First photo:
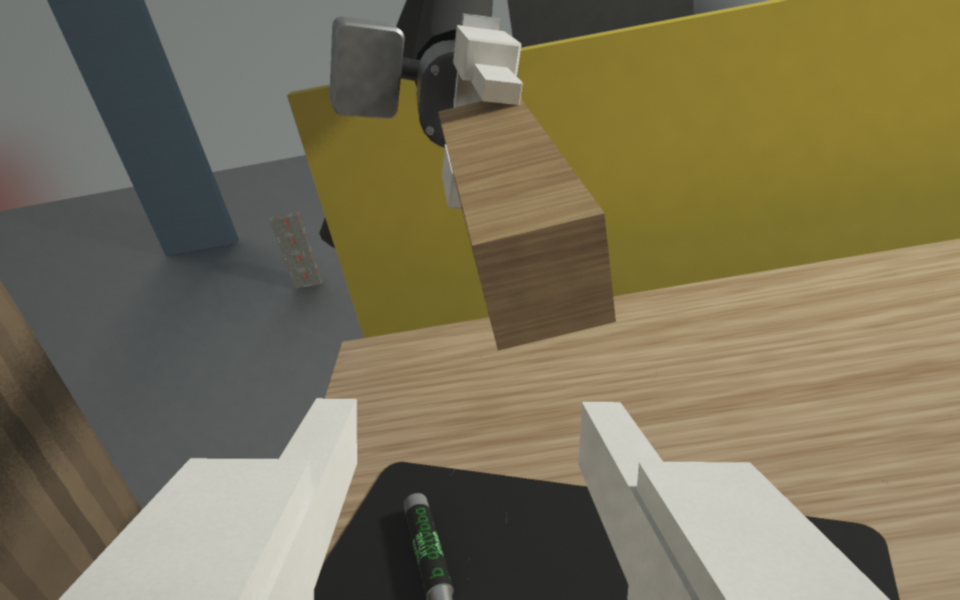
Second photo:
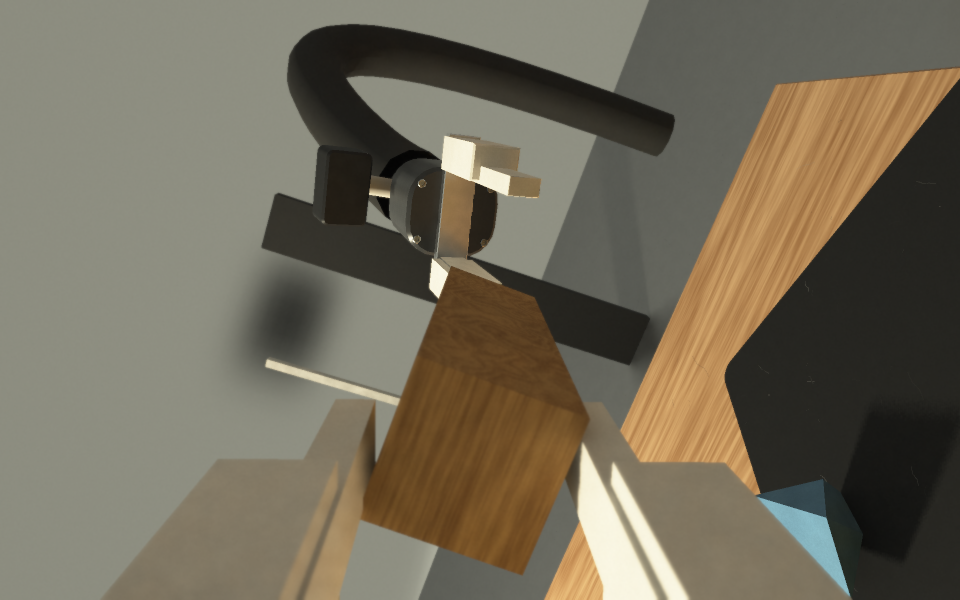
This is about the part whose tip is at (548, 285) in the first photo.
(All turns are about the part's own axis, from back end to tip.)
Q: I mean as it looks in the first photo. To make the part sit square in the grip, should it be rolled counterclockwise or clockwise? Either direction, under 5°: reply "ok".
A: clockwise

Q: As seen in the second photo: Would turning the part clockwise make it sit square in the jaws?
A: no

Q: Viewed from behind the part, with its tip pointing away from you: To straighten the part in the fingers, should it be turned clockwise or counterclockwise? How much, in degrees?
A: counterclockwise, 19.2°
